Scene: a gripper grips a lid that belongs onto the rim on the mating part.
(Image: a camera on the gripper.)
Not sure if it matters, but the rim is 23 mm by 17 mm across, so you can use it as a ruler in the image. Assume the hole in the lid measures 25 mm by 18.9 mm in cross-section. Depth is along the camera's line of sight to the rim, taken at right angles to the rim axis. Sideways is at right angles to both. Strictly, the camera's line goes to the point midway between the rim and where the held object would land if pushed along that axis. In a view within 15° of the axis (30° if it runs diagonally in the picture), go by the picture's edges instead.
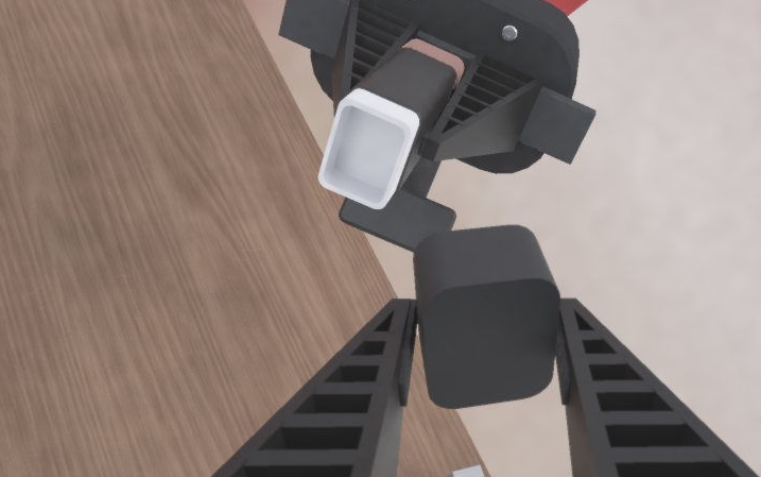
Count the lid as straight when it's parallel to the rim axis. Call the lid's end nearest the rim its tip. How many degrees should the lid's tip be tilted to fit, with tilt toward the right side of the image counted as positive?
21°
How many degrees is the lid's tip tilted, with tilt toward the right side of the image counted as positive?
-21°
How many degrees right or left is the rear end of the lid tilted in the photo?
21° right.
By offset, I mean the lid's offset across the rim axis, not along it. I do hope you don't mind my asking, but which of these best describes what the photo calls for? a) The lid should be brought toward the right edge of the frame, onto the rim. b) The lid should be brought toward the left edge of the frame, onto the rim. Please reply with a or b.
b
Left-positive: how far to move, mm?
33.7 mm
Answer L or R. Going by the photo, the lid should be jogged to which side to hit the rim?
L
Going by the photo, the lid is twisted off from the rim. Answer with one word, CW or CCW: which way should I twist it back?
CW
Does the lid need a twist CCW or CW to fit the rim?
It needs a 22° twist CW.
